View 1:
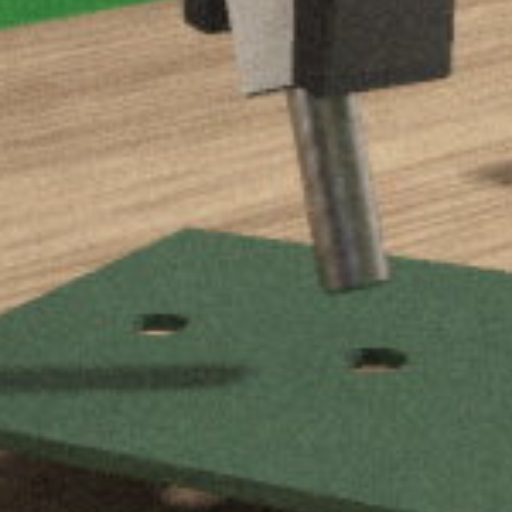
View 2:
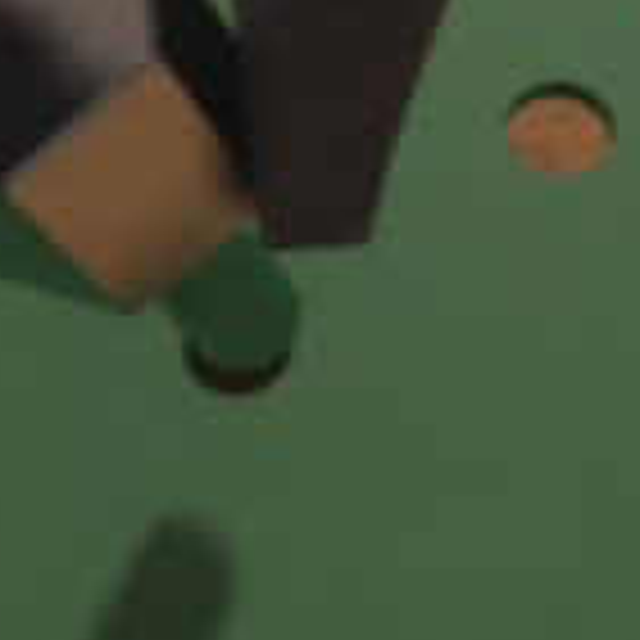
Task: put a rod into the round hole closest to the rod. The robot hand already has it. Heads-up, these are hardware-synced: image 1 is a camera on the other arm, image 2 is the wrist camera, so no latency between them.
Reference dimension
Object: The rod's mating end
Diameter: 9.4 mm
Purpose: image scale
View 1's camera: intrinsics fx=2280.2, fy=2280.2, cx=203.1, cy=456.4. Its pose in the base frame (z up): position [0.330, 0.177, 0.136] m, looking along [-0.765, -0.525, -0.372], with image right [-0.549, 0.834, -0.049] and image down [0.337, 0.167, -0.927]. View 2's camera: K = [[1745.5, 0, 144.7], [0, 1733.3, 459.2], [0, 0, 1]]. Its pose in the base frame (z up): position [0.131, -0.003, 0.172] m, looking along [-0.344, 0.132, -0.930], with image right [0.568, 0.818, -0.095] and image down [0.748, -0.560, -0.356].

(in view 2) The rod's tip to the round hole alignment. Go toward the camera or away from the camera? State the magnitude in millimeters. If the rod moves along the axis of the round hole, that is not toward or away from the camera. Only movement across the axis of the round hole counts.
away, 3.0 mm
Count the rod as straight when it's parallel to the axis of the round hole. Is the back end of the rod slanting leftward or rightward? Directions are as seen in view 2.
It slants leftward.
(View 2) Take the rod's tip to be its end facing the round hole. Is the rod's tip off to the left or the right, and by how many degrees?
The right, 16°
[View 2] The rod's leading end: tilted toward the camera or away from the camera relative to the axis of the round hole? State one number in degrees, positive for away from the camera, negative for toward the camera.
1
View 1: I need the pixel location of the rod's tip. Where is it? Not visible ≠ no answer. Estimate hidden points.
(356, 289)
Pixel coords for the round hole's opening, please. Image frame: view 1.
(372, 360)
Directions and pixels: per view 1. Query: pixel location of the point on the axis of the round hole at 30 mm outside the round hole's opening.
(367, 145)
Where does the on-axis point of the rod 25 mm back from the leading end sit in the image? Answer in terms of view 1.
(323, 103)
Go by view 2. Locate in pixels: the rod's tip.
(250, 320)
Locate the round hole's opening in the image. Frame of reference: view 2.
(236, 345)
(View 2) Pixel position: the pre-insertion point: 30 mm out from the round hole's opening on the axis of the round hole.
(218, 174)
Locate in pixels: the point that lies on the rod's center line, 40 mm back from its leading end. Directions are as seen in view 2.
(44, 81)
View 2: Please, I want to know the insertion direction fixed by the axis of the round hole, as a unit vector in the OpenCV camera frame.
[0.09, 0.36, 0.93]
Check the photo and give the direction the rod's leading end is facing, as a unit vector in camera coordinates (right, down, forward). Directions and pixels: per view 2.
[0.37, 0.30, 0.88]
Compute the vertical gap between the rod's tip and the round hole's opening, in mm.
11.0 mm
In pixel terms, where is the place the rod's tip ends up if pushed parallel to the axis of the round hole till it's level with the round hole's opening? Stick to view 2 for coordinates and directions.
(254, 374)
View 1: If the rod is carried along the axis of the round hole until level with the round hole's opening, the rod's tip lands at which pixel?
(358, 366)
